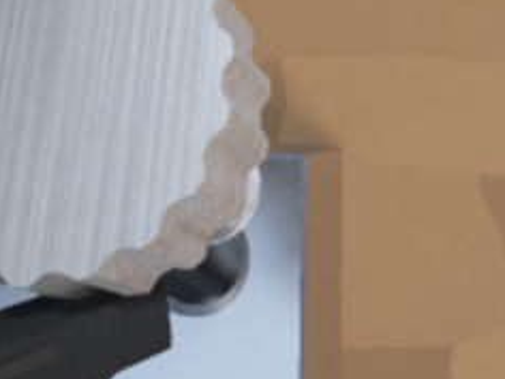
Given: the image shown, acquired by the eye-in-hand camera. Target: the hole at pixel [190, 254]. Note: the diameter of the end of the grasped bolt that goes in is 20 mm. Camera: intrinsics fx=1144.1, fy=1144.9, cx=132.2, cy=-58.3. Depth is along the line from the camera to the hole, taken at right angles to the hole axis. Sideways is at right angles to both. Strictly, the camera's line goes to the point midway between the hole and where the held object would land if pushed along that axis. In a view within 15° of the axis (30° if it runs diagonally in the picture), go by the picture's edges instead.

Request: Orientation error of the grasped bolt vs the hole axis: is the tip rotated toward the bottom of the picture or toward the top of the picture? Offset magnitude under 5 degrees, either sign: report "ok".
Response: Down

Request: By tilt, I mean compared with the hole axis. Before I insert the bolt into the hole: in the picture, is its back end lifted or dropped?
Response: Lifted

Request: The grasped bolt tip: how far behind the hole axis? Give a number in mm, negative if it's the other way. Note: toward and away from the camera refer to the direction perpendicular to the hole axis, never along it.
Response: -20

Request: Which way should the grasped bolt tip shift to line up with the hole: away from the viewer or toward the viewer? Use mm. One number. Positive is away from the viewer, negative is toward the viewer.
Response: +20

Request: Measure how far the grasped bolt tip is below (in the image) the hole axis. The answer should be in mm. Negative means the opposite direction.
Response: -10

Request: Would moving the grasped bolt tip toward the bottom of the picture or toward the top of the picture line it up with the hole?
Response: Down
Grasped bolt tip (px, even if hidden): [206, 188]
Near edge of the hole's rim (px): [236, 238]
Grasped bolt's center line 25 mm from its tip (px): [159, 157]
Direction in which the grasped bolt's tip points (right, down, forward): [0.35, 0.37, 0.86]
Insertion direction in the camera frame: [0.36, 0.12, 0.92]
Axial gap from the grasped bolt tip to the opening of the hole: 35 mm
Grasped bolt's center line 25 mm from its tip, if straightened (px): [157, 201]
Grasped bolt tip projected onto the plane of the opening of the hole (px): [260, 174]
